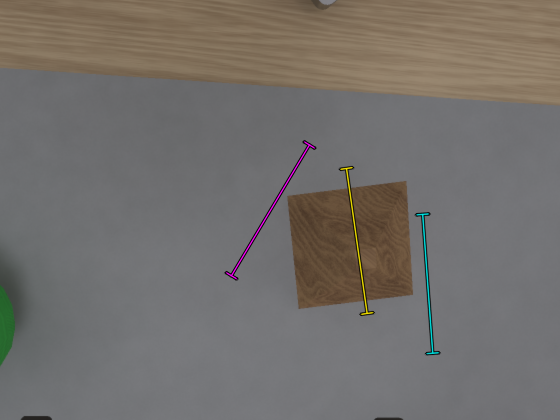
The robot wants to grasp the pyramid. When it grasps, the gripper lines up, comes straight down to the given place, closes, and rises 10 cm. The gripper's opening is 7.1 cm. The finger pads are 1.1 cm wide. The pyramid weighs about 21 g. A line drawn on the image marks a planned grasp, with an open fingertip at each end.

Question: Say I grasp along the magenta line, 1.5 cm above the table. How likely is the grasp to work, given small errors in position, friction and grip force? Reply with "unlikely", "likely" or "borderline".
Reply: unlikely
